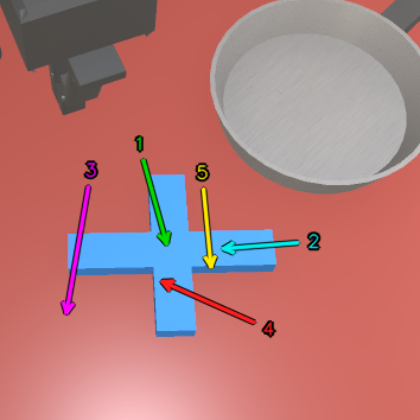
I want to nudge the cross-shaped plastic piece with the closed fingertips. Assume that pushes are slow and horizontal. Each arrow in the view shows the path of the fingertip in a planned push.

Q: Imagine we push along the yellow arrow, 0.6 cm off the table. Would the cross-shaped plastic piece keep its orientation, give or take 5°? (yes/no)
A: no

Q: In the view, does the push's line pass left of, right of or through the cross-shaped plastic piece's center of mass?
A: Right of it

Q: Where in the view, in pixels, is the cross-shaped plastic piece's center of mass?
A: (170, 252)

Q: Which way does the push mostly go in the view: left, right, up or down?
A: down

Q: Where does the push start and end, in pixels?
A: From (203, 189) to (211, 266)
